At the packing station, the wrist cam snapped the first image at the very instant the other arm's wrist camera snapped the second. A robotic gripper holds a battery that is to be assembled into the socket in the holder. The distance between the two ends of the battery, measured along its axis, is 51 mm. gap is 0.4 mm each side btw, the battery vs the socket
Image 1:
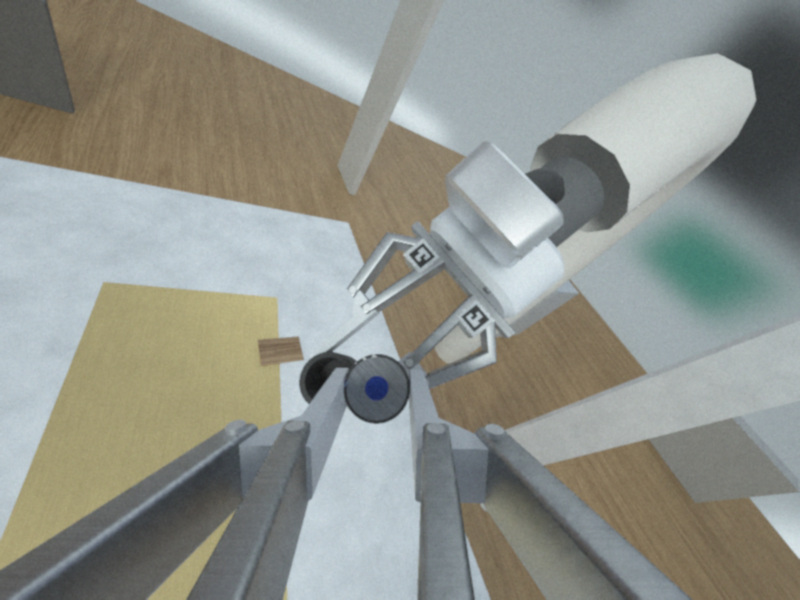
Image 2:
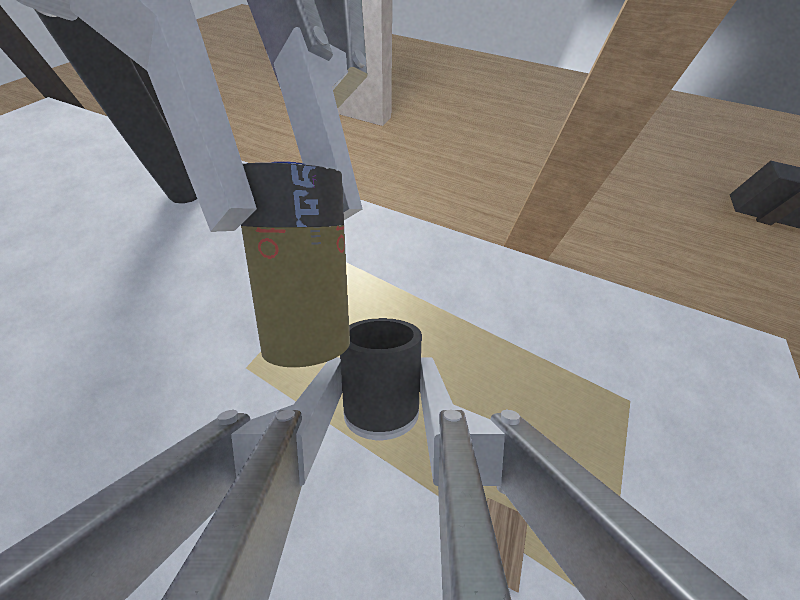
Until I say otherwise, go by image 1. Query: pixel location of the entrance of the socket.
(327, 380)

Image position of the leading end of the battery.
(383, 382)

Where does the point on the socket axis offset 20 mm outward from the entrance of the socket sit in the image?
(318, 381)

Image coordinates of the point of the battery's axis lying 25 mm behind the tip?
(380, 384)

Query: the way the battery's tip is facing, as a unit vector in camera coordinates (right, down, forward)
[-0.01, 0.24, 0.97]

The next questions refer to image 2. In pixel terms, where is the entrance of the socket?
(380, 333)

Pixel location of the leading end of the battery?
(307, 345)

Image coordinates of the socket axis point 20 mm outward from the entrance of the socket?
(380, 285)

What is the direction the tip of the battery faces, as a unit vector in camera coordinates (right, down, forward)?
[-0.01, 0.95, 0.31]

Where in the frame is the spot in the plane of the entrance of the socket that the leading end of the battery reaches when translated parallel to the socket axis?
(309, 366)

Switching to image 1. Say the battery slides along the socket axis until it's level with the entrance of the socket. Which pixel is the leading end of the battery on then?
(384, 381)

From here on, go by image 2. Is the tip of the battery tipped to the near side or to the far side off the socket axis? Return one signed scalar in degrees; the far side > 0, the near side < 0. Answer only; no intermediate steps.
0

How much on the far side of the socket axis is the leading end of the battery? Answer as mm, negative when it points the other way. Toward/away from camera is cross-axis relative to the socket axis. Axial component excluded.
-21.1

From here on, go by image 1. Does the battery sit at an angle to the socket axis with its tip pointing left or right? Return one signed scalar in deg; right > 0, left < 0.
0
